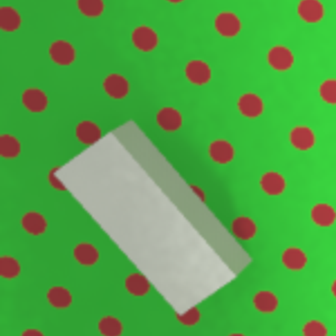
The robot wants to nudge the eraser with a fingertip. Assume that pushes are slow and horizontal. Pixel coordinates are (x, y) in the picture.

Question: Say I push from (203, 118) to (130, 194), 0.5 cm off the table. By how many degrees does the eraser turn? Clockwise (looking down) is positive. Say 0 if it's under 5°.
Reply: -45
